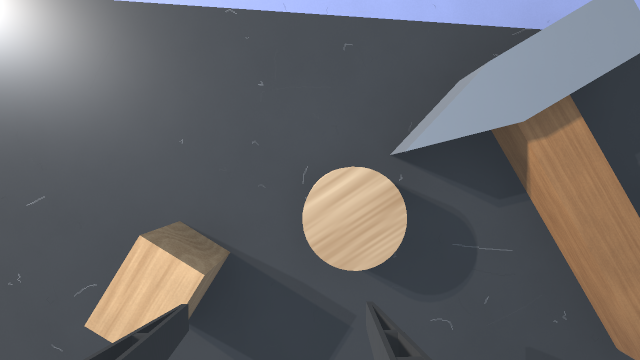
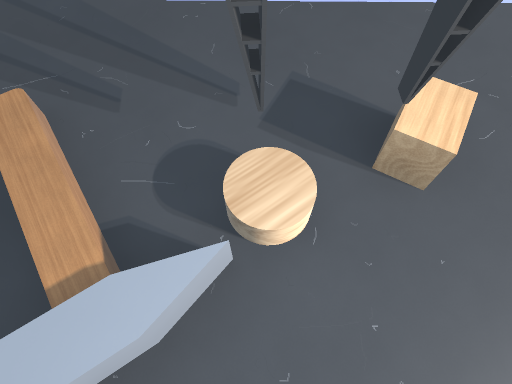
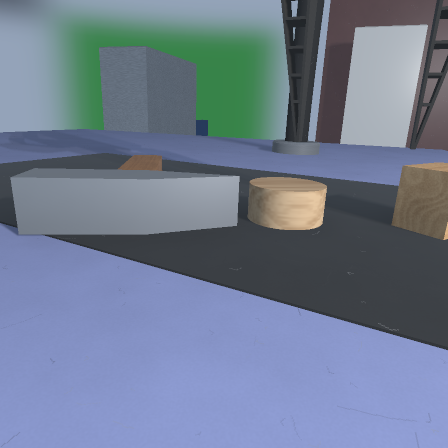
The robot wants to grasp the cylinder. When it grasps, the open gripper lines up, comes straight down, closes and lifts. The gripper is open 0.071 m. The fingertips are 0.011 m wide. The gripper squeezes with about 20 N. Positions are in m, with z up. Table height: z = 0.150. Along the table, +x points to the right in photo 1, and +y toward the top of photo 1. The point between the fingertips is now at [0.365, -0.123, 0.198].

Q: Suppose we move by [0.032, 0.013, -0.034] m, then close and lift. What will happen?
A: It slips out as the fingers close.
